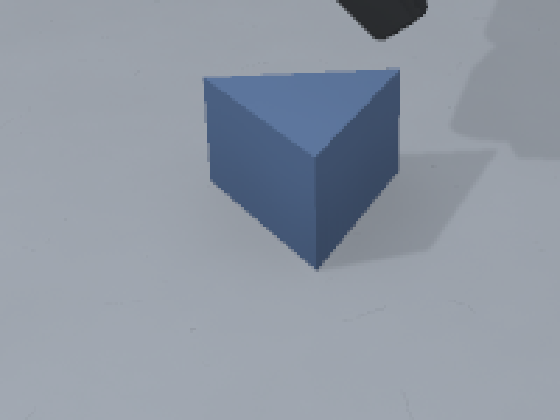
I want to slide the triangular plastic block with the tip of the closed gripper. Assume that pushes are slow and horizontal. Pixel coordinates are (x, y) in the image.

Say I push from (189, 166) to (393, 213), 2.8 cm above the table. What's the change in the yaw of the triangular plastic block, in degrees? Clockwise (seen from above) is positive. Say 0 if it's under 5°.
-24

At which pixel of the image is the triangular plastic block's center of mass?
(307, 153)

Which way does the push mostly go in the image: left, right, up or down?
right
